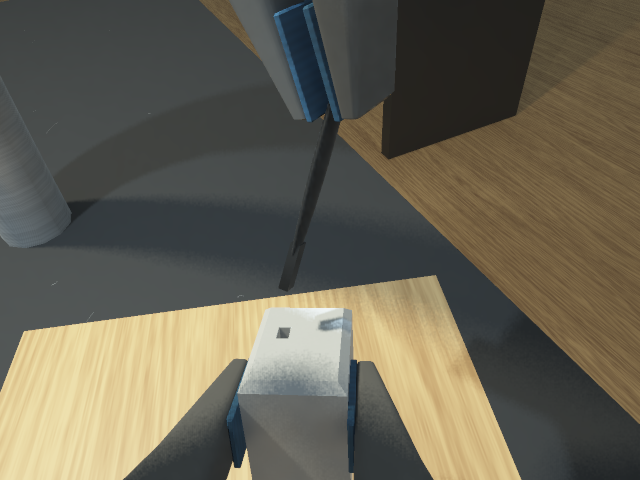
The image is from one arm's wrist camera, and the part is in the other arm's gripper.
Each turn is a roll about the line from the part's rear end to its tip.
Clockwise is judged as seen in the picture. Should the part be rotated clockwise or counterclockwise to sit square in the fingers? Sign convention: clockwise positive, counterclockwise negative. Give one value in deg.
+25
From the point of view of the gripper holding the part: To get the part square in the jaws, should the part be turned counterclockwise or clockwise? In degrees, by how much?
25° clockwise
